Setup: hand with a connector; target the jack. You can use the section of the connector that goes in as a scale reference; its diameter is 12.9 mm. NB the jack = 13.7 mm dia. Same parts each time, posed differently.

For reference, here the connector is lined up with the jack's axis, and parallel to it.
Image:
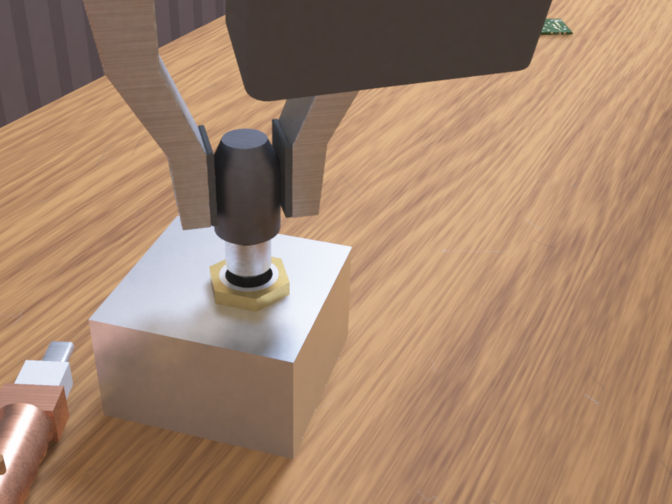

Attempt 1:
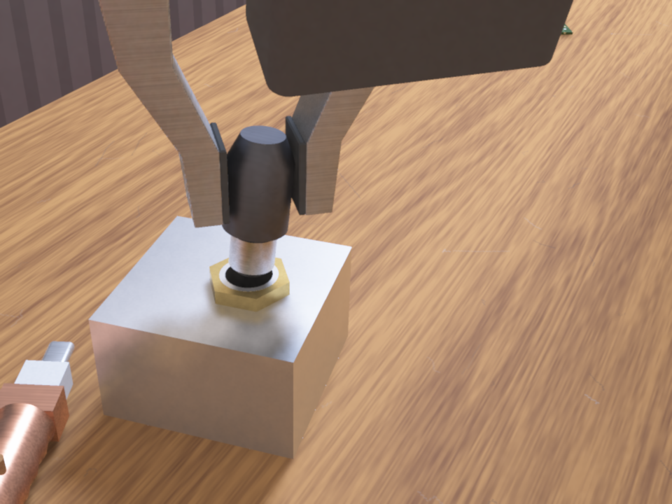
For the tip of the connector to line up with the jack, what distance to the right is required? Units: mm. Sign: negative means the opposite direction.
-0.6

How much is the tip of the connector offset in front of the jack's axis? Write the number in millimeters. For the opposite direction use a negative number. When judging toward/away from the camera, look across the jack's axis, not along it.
+1.4
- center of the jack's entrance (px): [249, 274]
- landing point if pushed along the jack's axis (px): [251, 276]

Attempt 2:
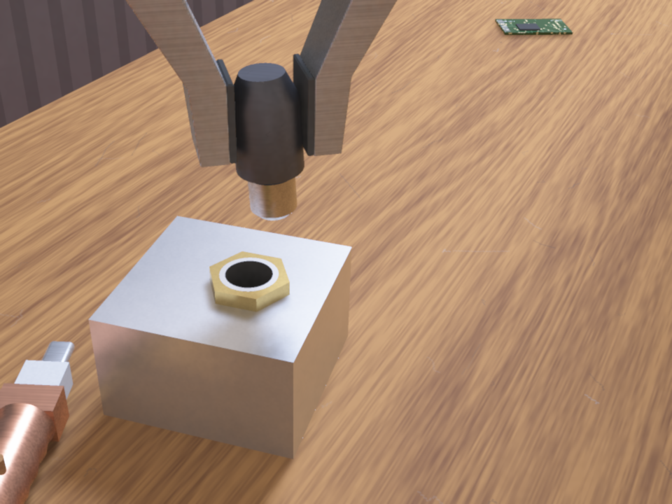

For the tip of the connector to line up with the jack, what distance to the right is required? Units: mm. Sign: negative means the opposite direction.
-7.5

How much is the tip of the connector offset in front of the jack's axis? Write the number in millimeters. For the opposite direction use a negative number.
-1.6
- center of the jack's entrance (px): [249, 274]
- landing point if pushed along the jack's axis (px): [275, 270]

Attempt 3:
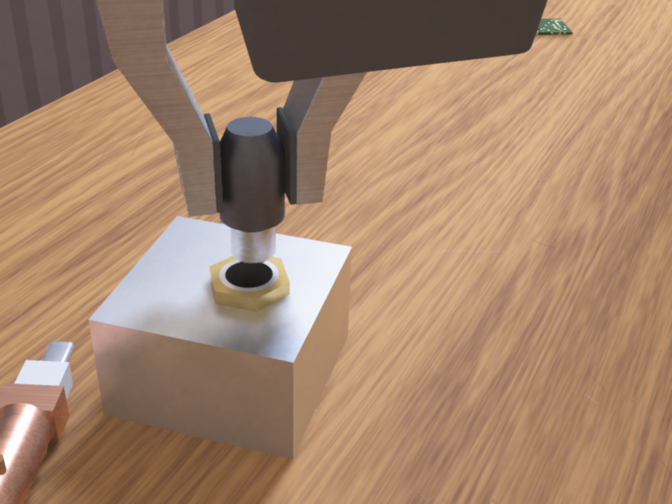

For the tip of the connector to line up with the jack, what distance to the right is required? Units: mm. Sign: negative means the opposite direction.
-1.5

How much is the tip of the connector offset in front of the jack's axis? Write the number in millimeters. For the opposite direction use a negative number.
-4.9
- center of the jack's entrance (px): [249, 274]
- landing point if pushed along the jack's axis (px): [253, 264]

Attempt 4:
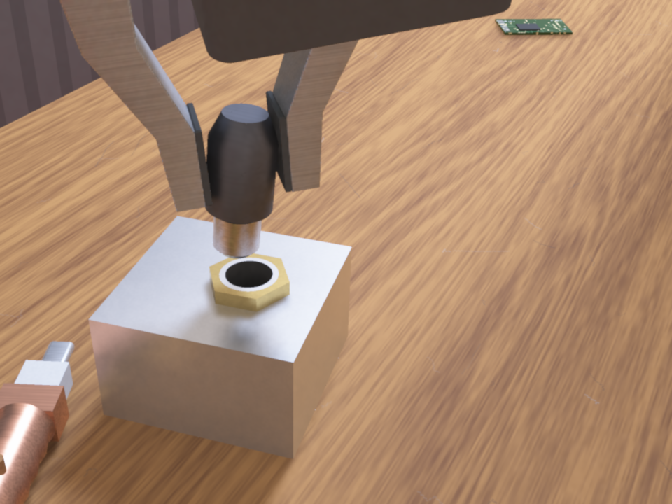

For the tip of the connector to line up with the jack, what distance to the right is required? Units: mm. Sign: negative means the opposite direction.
+3.4

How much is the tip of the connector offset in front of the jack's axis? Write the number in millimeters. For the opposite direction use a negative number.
+2.6
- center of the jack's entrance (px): [249, 274]
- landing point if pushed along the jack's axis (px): [237, 279]

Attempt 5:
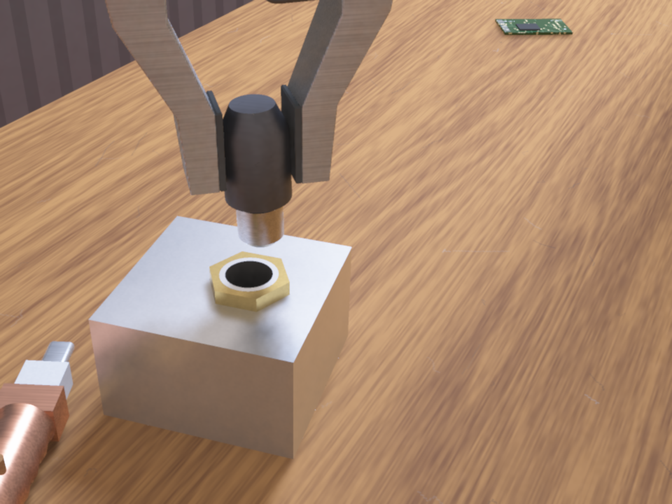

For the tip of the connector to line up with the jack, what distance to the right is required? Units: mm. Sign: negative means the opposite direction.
-3.8

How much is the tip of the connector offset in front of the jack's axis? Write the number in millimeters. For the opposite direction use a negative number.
-1.2
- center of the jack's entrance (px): [249, 274]
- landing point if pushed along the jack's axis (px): [262, 271]

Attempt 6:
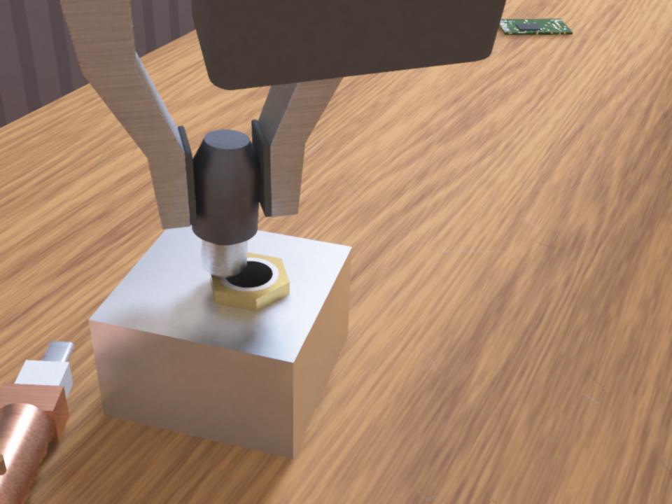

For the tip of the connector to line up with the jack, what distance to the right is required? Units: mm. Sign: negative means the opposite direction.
+7.1

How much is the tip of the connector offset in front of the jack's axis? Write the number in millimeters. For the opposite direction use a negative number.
-2.6
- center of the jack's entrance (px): [249, 274]
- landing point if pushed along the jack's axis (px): [224, 270]

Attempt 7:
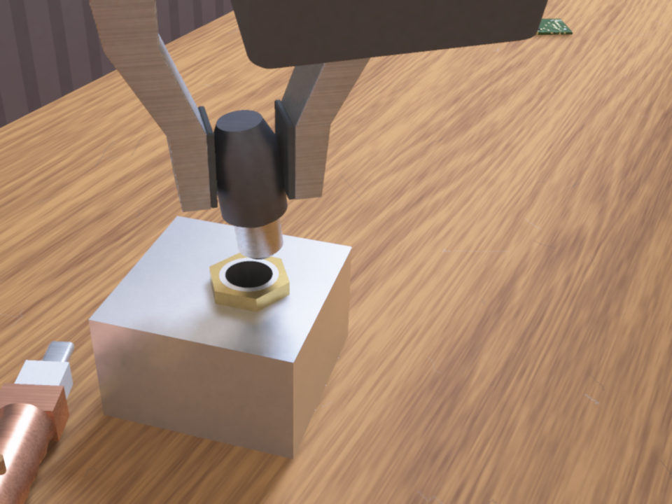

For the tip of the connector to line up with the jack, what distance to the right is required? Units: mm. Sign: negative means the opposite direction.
-3.8

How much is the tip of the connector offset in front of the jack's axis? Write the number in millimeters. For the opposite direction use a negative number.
-1.4
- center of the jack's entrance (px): [249, 274]
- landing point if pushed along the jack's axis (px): [262, 271]
